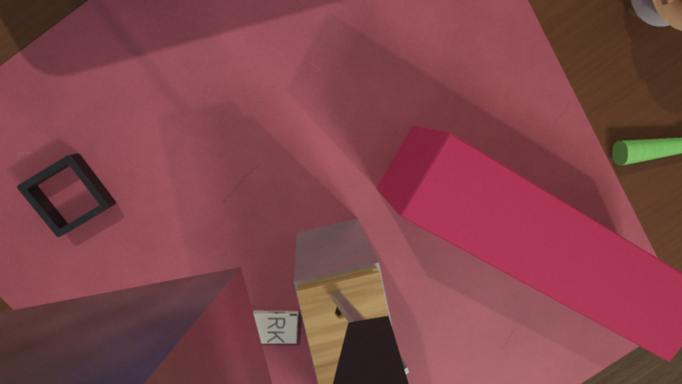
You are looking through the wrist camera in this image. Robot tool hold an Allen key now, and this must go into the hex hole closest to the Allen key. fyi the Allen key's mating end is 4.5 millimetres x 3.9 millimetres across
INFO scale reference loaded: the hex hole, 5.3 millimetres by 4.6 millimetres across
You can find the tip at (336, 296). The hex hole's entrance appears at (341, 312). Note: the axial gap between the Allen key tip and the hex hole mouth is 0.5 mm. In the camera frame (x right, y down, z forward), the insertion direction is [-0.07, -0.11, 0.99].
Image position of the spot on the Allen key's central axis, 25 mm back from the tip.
(355, 318)
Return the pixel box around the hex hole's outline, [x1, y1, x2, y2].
[334, 305, 348, 318]
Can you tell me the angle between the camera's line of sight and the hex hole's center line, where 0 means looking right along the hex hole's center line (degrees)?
24°
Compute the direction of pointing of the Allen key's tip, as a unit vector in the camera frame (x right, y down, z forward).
[-0.23, -0.02, 0.97]
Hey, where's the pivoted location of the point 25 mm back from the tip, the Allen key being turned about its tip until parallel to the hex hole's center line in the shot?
(341, 326)
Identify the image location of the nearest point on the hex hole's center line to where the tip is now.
(341, 312)
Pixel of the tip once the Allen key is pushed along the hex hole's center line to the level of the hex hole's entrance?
(336, 296)
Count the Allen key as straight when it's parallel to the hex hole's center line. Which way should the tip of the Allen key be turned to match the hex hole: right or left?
Right
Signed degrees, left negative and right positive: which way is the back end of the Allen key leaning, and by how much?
+10°
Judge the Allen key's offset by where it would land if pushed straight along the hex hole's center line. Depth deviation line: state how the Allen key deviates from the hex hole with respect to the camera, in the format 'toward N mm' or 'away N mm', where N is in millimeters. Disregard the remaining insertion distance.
toward 6.4 mm
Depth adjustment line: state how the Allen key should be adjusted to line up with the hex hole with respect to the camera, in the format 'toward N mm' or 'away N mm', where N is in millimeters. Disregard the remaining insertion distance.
away 6.4 mm
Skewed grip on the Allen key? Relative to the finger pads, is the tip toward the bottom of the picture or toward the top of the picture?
down
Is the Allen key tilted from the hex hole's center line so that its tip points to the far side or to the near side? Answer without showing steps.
far side
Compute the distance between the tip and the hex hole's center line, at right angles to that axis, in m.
0.0065 m
